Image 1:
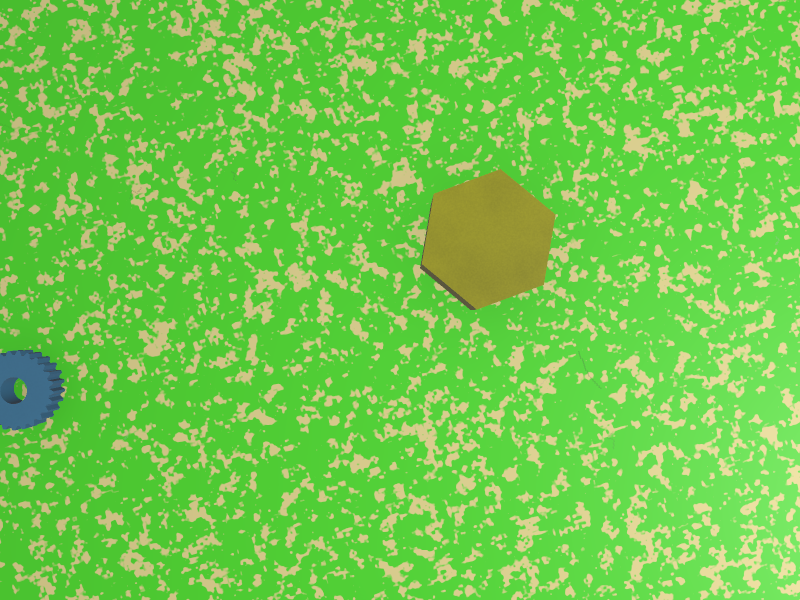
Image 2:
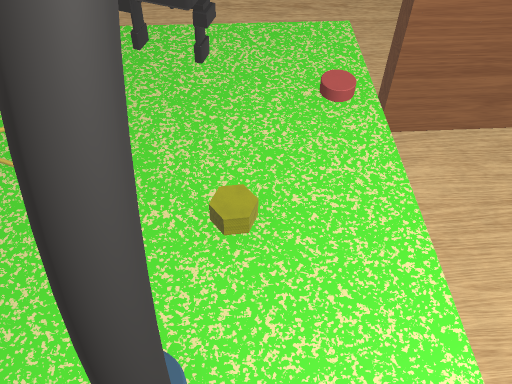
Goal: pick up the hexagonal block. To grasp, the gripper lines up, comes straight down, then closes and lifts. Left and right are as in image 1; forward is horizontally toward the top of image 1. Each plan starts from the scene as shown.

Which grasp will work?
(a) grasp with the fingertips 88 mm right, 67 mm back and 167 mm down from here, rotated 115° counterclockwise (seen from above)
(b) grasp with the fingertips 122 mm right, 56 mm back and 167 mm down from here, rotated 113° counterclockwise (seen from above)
(a)
